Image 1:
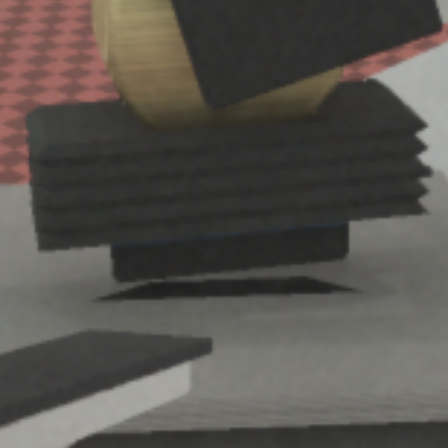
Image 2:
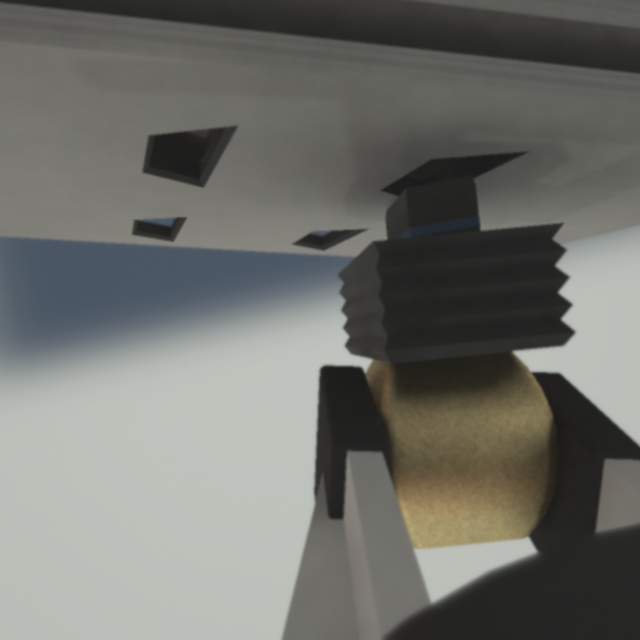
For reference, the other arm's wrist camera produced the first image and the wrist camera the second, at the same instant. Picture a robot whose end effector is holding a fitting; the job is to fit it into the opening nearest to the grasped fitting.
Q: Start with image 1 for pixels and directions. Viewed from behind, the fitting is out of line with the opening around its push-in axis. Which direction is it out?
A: Counterclockwise
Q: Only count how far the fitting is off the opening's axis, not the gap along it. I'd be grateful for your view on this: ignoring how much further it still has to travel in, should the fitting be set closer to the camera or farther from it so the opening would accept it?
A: closer
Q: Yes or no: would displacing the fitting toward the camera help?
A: Yes
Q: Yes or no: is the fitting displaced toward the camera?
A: No
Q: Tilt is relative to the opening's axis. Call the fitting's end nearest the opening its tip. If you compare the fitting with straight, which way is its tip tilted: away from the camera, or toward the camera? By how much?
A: Away from the camera, 8 degrees
